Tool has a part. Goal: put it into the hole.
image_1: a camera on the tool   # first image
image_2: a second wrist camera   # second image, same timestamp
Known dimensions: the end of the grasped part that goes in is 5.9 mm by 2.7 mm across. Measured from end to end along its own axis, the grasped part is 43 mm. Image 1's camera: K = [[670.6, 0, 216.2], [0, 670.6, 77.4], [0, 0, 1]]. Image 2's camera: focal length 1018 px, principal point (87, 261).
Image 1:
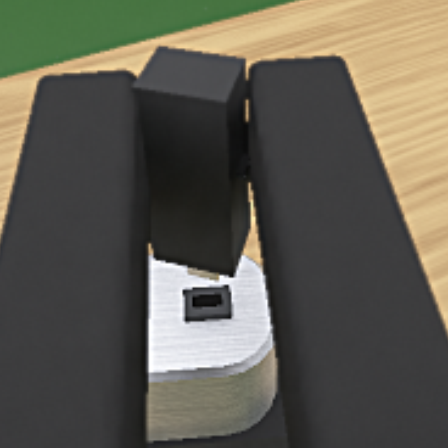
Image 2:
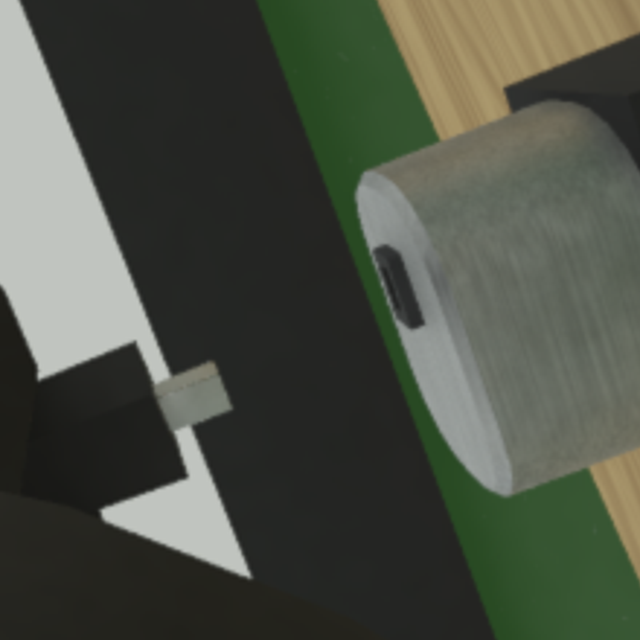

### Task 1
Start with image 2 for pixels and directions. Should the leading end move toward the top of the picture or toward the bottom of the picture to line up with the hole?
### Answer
Up

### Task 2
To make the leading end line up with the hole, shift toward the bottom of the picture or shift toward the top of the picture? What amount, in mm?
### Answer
Up, 3 mm

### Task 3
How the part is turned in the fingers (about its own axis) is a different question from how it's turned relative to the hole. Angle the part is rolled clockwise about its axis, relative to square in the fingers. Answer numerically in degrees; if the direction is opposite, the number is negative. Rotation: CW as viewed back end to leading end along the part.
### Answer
21

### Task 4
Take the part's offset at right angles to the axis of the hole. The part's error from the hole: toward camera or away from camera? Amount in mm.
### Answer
Toward camera, 10 mm.

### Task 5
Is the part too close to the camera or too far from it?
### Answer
Too close

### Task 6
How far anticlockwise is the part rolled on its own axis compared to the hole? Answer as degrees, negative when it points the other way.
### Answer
-21

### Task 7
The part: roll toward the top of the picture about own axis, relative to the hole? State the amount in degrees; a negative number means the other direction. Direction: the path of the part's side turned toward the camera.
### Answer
-21

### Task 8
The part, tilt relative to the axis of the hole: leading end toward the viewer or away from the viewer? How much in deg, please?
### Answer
0°
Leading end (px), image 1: (204, 271)
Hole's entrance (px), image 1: (207, 300)
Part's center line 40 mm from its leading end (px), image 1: (191, 87)
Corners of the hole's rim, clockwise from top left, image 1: (192, 295), (221, 293), (222, 305), (192, 308)
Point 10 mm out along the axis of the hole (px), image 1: (205, 270)
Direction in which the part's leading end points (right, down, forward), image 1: [0.04, 0.80, 0.60]
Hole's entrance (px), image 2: (391, 289)
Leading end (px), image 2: (222, 385)
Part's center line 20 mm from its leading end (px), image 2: (63, 446)
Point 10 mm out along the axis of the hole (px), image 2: (315, 318)
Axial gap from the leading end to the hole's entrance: 24 mm
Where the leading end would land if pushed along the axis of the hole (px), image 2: (419, 309)
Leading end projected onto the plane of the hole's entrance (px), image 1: (210, 349)

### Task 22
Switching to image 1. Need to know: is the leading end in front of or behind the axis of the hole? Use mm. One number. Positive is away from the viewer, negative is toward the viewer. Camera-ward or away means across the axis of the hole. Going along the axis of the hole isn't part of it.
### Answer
-11

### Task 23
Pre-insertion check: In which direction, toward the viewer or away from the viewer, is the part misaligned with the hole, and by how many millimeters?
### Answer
Toward the viewer, 11 mm
